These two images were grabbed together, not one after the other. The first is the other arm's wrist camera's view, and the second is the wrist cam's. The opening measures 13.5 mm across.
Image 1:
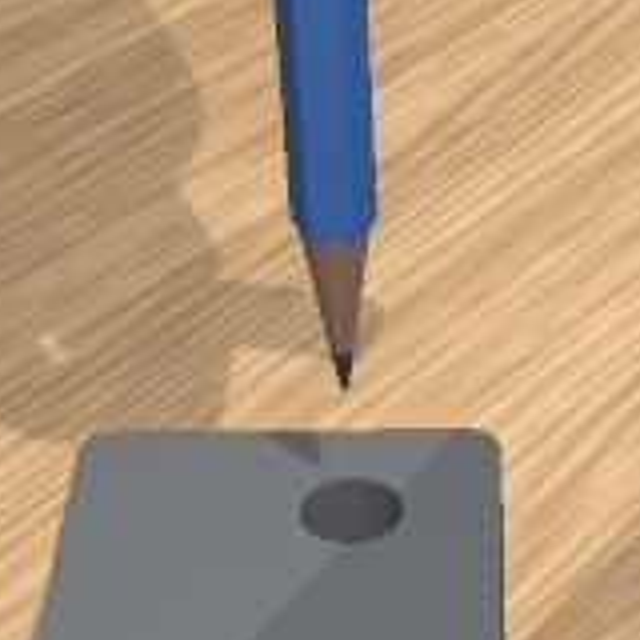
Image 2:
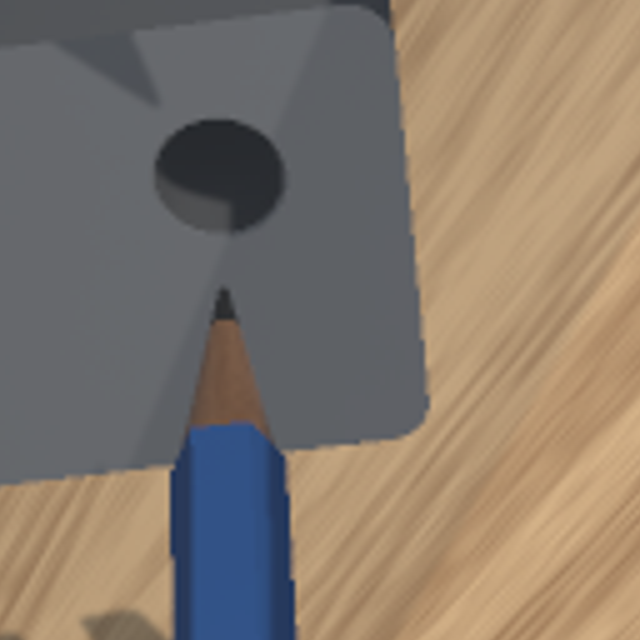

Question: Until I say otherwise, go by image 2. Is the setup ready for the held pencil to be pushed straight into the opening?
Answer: Yes. It's lined up and straight, so push it straight in.
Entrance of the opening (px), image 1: [350, 508]
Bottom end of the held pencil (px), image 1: [344, 387]
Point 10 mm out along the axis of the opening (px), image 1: [346, 448]
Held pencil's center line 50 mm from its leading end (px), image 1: [322, 32]
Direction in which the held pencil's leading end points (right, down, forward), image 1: [0.06, 0.78, 0.63]
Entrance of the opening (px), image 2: [218, 179]
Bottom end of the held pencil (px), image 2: [223, 292]
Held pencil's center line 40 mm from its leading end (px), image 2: [232, 583]
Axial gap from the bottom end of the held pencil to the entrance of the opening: 19.3 mm
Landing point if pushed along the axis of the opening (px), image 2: [220, 176]
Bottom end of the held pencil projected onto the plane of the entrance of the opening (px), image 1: [352, 506]
